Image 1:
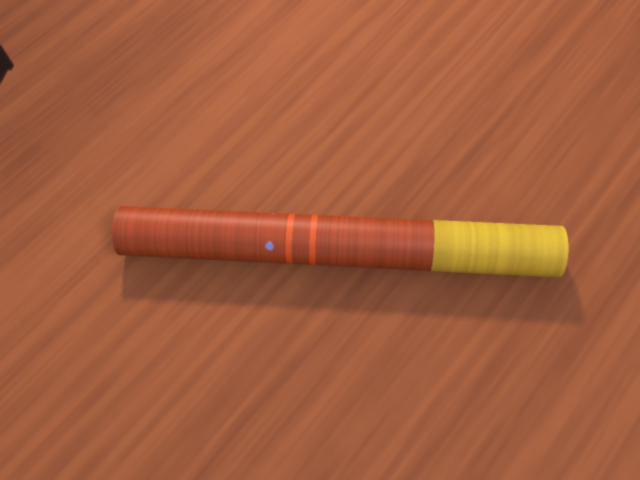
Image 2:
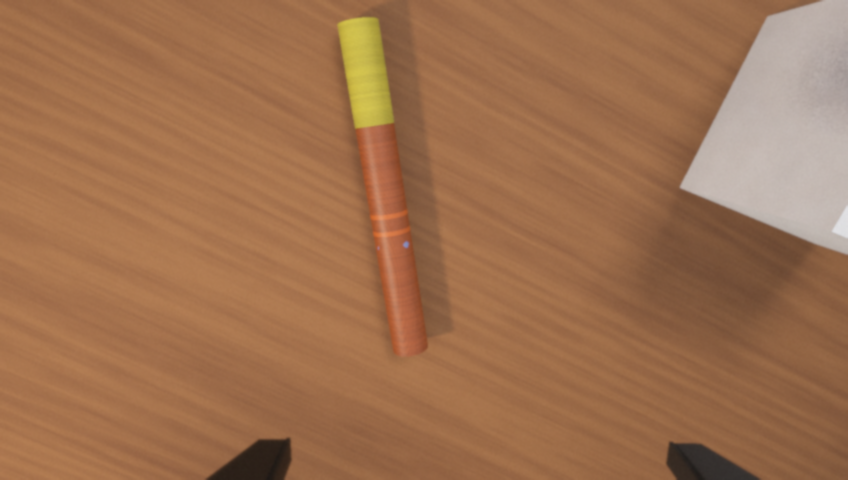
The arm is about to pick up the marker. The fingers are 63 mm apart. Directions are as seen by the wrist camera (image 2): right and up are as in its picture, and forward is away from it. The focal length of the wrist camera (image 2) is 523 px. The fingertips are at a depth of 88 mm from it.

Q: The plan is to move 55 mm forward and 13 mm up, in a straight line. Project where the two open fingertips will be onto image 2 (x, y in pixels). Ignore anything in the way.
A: [342, 319] and [573, 321]

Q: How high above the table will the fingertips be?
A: 94 mm

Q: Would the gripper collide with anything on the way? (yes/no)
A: no

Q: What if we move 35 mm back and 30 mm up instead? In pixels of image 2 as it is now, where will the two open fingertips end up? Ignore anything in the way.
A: [205, 285] and [824, 291]

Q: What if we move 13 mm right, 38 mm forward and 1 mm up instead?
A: [385, 380] and [646, 383]

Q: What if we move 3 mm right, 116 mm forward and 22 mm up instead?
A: [375, 272] and [537, 274]
